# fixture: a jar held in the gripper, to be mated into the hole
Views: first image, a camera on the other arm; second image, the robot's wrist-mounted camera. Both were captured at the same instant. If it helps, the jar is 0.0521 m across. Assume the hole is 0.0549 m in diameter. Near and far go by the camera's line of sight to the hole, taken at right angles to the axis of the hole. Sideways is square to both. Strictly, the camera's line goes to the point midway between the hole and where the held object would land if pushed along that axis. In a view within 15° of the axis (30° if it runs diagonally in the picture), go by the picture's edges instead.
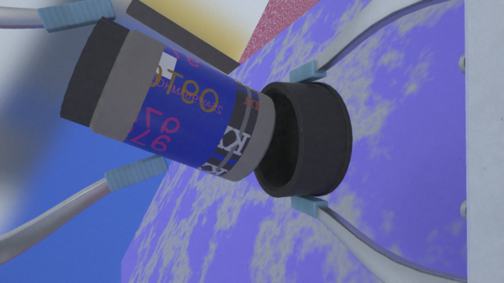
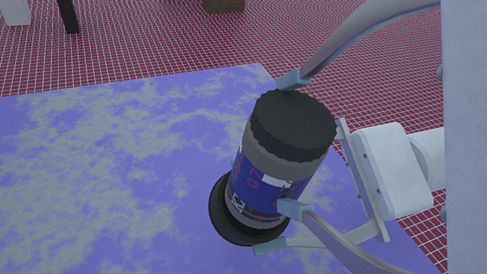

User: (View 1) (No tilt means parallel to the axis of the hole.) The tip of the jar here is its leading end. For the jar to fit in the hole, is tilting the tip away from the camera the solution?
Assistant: No

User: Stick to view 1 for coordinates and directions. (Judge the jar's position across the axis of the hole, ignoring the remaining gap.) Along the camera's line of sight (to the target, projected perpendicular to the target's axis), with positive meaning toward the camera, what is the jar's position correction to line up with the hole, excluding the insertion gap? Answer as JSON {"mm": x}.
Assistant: {"mm": 3.4}

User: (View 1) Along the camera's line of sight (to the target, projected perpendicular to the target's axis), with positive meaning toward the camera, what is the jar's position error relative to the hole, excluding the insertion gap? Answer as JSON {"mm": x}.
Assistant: {"mm": -3.4}

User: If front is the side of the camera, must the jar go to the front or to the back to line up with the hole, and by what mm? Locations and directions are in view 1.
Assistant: To the front, 3.4 mm.

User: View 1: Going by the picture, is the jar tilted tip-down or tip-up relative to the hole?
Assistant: tip-down

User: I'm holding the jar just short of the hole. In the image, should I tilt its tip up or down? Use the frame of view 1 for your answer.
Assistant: Up

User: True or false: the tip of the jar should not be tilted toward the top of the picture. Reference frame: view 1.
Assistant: False
